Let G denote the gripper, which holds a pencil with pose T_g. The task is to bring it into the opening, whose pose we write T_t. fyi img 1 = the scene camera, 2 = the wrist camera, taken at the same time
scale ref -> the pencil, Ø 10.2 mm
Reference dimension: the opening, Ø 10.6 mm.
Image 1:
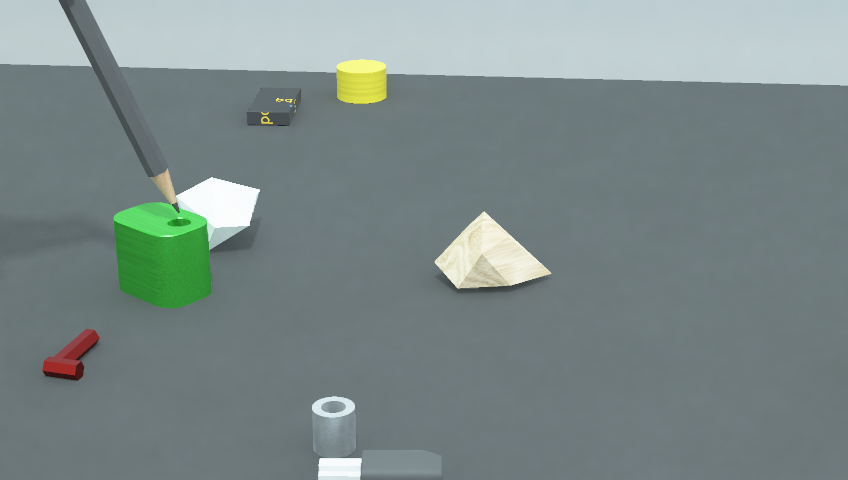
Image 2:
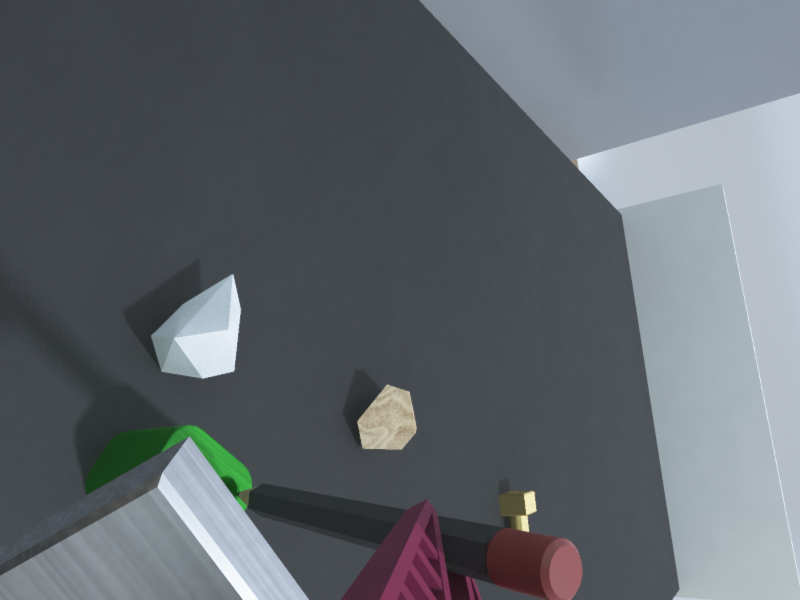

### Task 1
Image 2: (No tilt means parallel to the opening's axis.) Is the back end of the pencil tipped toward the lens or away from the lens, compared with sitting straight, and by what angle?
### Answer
Toward the lens, 21°

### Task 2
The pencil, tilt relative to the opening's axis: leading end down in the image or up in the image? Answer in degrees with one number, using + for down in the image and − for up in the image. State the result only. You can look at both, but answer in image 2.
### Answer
-5

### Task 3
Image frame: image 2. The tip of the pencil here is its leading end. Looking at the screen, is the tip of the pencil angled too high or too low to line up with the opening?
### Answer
Too high

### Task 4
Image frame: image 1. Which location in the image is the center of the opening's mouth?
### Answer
(179, 221)

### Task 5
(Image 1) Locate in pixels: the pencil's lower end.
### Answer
(179, 212)

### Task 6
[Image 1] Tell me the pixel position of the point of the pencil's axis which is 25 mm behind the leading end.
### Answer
(154, 164)

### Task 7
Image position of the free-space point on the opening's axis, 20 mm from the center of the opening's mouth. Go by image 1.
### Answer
(176, 180)

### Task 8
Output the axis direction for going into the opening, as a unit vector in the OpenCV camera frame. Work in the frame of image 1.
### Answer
[0.00, 0.92, 0.39]

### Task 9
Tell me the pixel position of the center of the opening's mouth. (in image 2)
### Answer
(227, 491)

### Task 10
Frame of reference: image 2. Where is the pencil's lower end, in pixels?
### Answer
(237, 493)

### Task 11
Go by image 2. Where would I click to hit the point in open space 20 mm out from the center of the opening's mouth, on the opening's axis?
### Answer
(267, 491)

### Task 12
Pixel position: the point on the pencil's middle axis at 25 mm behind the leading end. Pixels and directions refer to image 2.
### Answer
(266, 500)

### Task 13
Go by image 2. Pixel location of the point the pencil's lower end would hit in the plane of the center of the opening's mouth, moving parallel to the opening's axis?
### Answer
(228, 494)

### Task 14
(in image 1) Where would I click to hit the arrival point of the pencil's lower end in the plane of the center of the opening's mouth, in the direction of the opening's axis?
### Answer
(179, 222)
